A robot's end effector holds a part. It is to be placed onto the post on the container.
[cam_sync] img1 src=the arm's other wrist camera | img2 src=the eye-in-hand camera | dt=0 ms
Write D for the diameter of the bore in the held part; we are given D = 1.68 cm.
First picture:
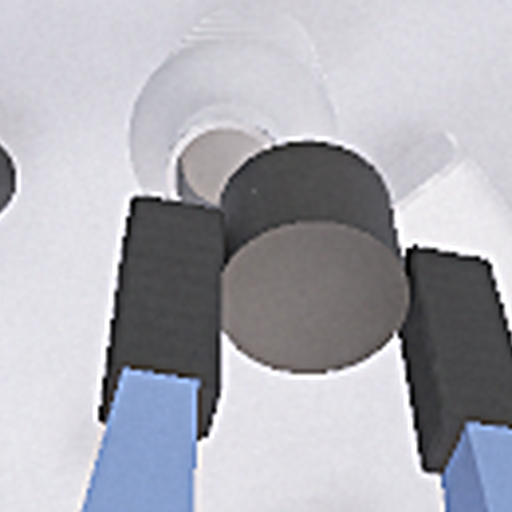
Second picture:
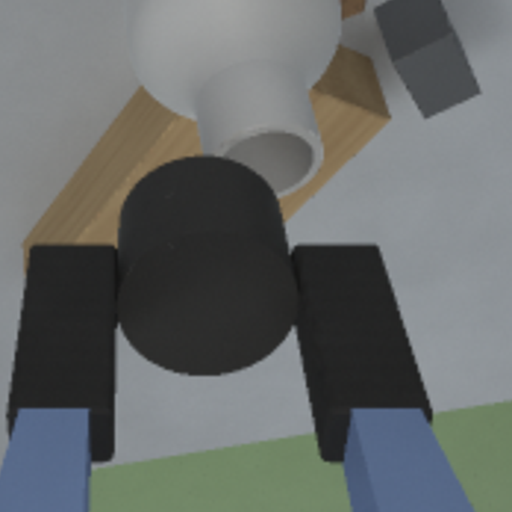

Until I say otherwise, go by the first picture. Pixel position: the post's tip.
[225, 178]
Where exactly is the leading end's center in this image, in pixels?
[304, 214]
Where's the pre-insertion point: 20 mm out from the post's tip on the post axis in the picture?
[216, 217]
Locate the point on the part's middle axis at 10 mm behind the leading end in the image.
[309, 265]
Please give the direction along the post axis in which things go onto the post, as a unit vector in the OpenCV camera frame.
[0.04, -0.30, 0.95]
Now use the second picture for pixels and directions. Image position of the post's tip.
[265, 165]
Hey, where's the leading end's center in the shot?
[200, 226]
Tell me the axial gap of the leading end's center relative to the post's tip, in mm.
9.3
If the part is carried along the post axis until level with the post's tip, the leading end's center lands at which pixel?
[190, 170]
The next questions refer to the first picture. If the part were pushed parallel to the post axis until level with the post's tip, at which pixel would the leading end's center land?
[303, 196]
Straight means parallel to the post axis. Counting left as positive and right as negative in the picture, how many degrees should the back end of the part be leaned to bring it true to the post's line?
2°
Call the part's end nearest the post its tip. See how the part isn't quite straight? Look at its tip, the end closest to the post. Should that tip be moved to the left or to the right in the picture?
Right
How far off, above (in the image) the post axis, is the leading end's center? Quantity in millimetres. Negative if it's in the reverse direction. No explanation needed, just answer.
-2.3
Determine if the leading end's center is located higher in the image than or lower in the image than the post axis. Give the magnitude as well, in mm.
2.3 mm lower
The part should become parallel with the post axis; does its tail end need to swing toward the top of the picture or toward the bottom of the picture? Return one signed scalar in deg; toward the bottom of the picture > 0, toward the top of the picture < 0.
-20
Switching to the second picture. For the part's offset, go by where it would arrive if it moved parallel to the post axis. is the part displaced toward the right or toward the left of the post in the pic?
toward the left
